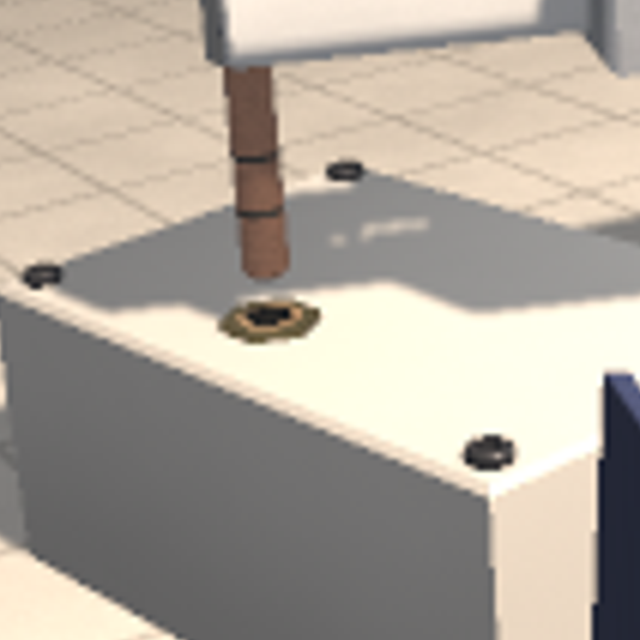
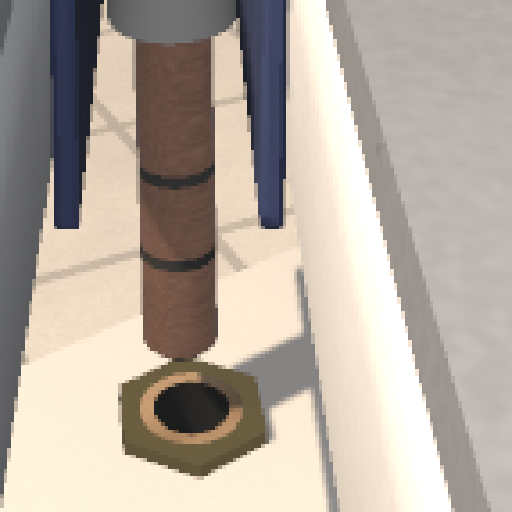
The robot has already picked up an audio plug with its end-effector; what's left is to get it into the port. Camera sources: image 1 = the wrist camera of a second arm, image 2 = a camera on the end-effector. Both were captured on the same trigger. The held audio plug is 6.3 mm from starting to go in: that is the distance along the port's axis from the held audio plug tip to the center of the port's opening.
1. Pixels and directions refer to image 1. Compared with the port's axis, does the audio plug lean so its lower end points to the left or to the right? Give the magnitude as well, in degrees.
0°
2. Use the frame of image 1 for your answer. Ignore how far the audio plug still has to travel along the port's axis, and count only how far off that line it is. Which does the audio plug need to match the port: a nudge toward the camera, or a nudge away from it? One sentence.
It needs a nudge away from the camera.
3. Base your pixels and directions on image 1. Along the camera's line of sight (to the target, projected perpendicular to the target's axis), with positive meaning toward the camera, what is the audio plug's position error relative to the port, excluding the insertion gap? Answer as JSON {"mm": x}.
{"mm": 0.9}
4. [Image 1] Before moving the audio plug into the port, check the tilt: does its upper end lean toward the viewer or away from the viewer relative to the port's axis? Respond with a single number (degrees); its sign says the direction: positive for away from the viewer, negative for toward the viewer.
-1
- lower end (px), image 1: [266, 274]
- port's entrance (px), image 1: [269, 316]
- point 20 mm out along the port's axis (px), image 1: [256, 174]
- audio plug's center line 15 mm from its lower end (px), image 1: [256, 167]
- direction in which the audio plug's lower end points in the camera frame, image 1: [0.09, 0.91, 0.40]
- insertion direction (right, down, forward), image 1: [0.09, 0.92, 0.38]
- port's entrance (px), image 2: [191, 407]
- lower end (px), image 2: [180, 343]
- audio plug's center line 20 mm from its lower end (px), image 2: [175, 129]
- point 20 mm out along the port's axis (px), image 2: [192, 198]
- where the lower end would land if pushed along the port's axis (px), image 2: [180, 408]
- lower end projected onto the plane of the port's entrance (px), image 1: [271, 319]
